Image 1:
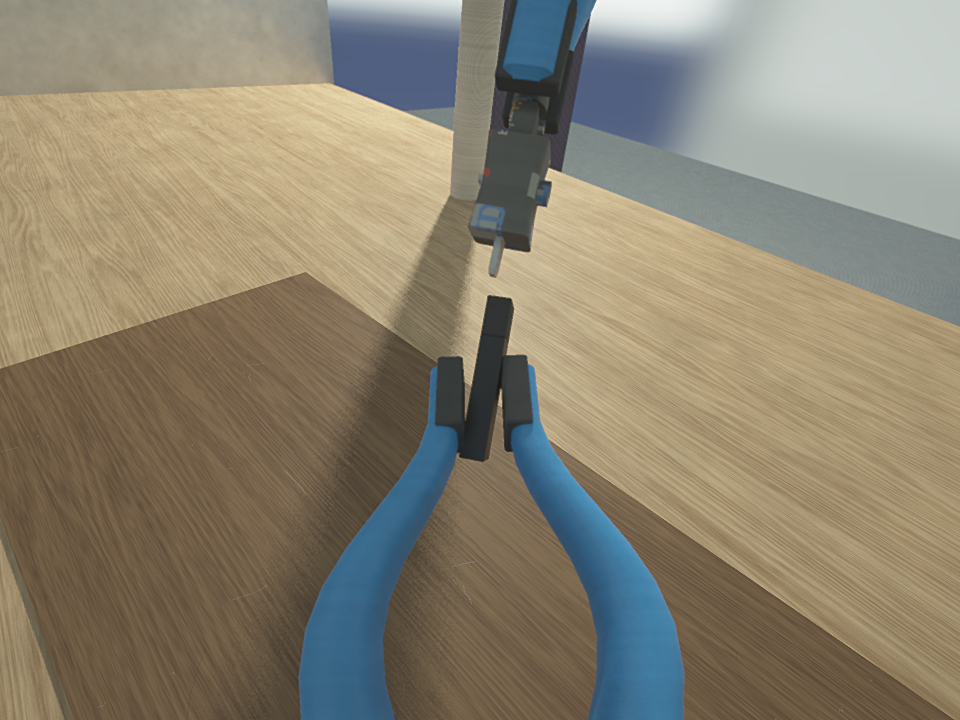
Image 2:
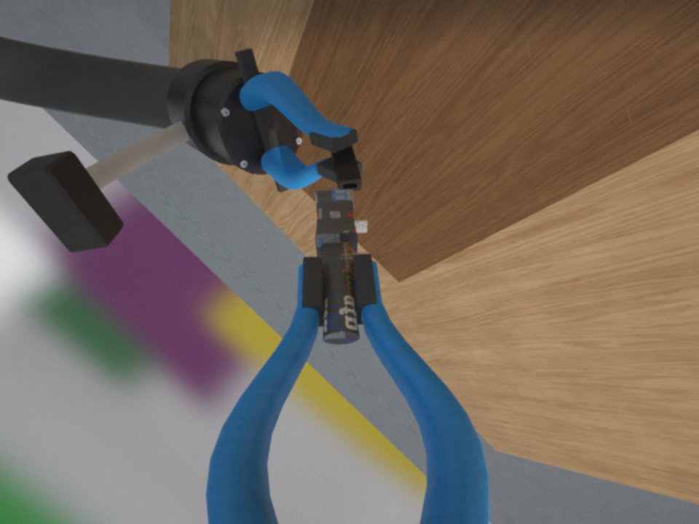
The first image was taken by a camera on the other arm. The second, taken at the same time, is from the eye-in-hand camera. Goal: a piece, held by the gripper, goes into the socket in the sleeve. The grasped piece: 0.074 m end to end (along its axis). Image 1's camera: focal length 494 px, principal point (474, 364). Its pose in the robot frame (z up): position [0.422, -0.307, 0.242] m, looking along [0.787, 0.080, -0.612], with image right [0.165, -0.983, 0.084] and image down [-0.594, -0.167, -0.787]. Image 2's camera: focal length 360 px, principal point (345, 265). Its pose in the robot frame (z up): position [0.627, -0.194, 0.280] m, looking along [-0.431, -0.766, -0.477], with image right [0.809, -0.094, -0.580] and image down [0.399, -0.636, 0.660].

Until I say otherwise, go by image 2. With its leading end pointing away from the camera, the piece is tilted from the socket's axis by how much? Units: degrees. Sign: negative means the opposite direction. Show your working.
Leading end at (333, 189)
50 mm back along its center line: (338, 279)
If it were straight, that would be at (349, 273)
The difference has a component of 3.9 px away from the camera
At about 1.69 px/mm, that's 3.9 / 1.69 = 2.3 mm
Its rear end leans asin(2.3 / 50) = 3° that way, so its leading end points toward the camera
Answer: -3
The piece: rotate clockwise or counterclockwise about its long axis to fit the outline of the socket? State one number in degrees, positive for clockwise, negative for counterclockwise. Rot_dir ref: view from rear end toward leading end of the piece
0
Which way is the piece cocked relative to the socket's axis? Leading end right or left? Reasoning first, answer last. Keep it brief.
Leading end at (333, 189)
50 mm back along its center line: (338, 279)
If it were straight, that would be at (349, 273)
The difference has a component of 12.7 px left
At about 2.71 px/mm, that's 12.7 / 2.71 = 4.7 mm
Its rear end leans asin(4.7 / 50) = 5° that way, so its leading end points right
Answer: right
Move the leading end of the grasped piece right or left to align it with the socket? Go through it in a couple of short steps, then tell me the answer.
Leading end at (333, 189), socket at (350, 186)
Gap along the axis ≈ 4.4 mm
Pushed straight in, it lands at (332, 183)
Its miss has a component of 16.2 px left
Scale that way ≈ 2.15 px/mm
Offset = 16.2 / 2.15 = 7.5 mm
Answer: right
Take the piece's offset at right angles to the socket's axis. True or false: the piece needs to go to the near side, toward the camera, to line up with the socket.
False
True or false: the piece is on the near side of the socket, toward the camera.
True
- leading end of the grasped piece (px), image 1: (492, 275)
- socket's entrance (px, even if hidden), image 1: (501, 301)
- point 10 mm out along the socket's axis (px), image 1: (507, 266)
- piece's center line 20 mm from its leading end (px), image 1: (508, 200)
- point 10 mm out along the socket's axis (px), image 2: (353, 199)
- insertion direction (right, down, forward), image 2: [-0.14, -0.75, 0.64]
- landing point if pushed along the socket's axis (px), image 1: (489, 292)
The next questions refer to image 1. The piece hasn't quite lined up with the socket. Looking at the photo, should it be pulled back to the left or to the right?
It should be pulled back to the right.
